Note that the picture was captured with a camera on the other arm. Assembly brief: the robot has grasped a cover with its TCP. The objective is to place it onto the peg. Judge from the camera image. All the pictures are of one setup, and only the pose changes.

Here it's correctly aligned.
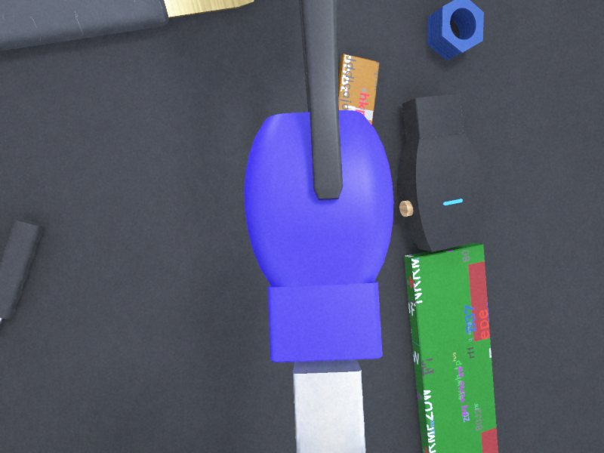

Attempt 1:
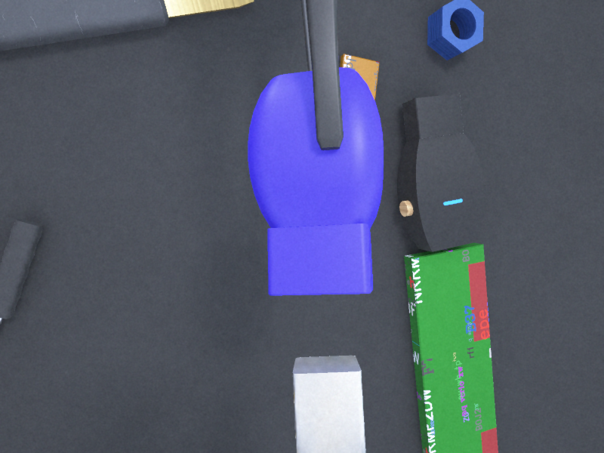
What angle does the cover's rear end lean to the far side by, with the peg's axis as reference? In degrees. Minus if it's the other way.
2
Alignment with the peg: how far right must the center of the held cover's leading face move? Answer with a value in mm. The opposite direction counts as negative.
-0.6
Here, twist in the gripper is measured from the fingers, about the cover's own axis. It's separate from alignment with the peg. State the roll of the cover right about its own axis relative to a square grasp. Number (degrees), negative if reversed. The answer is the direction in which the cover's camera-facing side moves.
-9
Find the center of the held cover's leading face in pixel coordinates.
[324, 292]
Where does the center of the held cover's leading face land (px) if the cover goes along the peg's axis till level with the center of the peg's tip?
[328, 358]
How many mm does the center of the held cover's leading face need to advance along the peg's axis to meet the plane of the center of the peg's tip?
15.7 mm

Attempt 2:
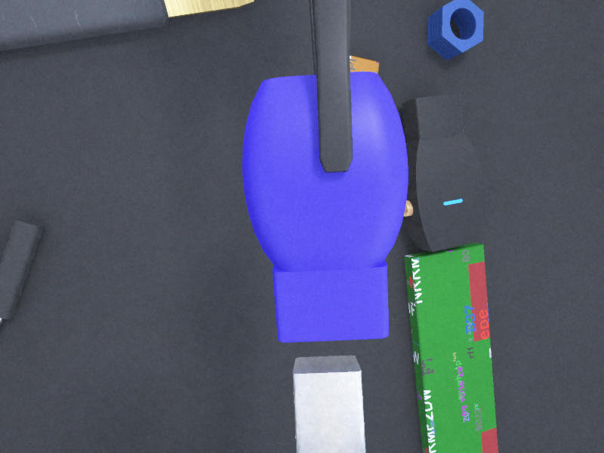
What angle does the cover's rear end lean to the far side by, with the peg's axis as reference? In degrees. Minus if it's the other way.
-16
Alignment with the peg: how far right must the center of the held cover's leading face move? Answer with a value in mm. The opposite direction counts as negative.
-1.7
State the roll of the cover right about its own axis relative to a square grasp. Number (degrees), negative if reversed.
0
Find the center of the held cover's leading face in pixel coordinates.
[331, 318]
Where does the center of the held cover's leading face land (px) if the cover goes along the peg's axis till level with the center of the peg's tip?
[333, 363]
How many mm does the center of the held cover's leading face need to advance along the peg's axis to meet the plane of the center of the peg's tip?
10.2 mm

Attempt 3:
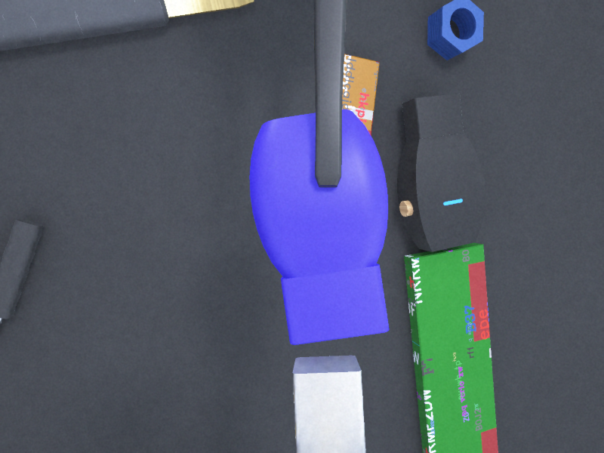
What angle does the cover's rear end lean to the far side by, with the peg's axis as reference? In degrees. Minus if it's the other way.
-4
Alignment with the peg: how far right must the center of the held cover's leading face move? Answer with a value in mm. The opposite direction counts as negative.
-3.1
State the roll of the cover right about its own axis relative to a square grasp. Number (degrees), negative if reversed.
-1
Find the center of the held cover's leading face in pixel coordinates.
[337, 327]
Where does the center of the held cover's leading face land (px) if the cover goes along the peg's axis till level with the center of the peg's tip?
[338, 353]
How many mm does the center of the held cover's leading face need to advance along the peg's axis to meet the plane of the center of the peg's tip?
6.5 mm

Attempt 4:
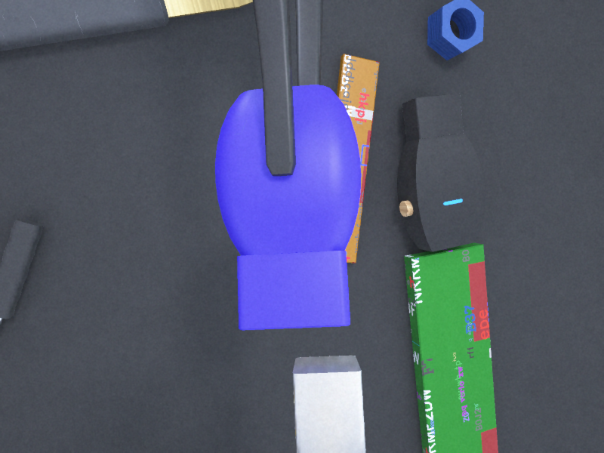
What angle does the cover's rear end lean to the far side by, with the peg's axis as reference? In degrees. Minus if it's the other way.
4
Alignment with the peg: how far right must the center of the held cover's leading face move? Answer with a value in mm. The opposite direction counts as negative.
5.9
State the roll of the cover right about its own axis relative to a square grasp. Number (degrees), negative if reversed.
7
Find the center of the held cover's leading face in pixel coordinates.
[298, 323]
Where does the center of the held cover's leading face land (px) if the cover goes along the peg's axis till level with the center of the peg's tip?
[300, 366]
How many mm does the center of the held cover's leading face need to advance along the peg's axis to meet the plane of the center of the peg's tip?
9.6 mm

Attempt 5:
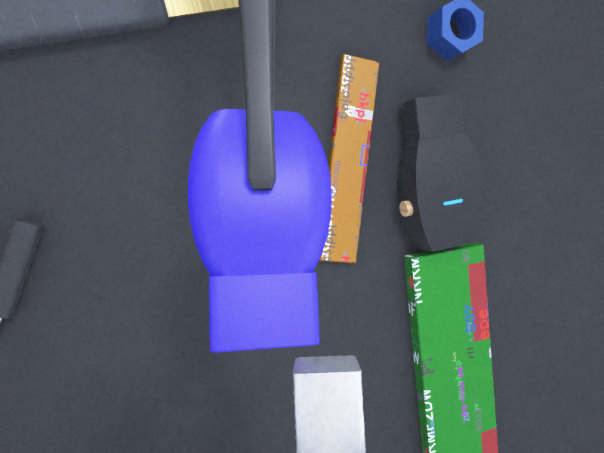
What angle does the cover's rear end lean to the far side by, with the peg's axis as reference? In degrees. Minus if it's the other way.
3
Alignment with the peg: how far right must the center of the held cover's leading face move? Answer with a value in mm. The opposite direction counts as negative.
14.6
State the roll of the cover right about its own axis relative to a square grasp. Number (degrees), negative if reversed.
8
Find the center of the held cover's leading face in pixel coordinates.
[261, 341]
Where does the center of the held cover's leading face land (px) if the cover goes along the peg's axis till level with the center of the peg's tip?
[262, 365]
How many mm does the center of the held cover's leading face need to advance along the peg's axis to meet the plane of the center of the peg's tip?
5.4 mm

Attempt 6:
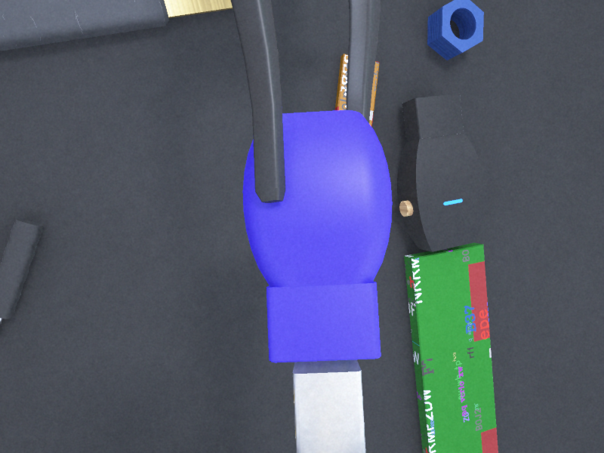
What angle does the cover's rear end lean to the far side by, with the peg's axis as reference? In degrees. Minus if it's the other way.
0
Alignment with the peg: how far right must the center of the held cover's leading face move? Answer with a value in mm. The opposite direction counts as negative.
0.3
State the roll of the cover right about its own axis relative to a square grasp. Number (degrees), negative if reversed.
30
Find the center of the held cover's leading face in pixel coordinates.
[323, 348]
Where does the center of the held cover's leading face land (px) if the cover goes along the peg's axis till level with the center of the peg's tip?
[324, 363]
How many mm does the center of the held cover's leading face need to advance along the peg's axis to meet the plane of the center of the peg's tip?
3.4 mm

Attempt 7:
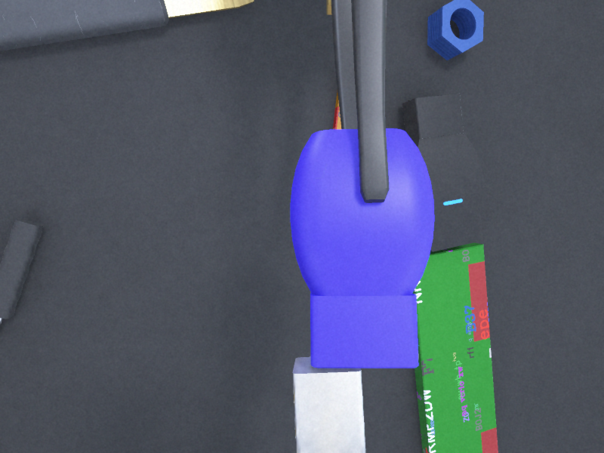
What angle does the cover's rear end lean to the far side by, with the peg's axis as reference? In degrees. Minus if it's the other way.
0
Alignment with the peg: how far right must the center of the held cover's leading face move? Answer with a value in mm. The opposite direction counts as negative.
-7.9
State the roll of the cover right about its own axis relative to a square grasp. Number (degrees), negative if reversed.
0
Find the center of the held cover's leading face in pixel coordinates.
[359, 355]
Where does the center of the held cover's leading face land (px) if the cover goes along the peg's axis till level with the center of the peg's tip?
[359, 358]
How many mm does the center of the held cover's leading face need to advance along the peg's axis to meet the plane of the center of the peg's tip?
0.6 mm
